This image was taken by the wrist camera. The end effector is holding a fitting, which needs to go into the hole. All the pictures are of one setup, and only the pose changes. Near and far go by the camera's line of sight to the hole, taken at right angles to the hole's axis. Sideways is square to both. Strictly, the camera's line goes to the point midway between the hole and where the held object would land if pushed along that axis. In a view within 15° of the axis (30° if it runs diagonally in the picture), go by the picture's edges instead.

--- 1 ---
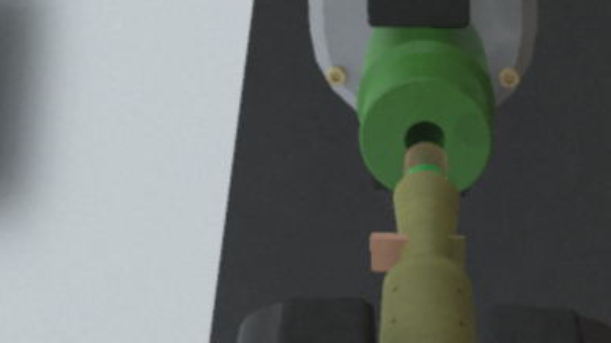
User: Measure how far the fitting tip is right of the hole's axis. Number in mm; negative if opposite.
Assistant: 0
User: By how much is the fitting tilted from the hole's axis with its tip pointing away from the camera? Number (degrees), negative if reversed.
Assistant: -3

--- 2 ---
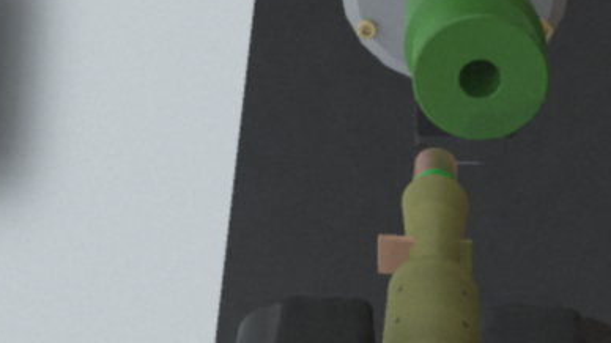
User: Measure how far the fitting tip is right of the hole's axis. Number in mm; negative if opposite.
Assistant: -8

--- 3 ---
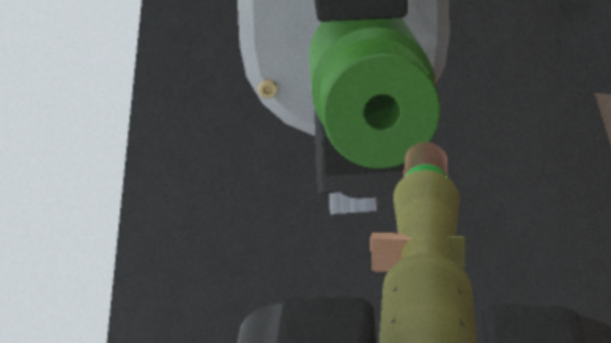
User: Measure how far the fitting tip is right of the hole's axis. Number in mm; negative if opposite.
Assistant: 4
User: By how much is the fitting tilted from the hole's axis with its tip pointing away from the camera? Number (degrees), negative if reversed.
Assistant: -4
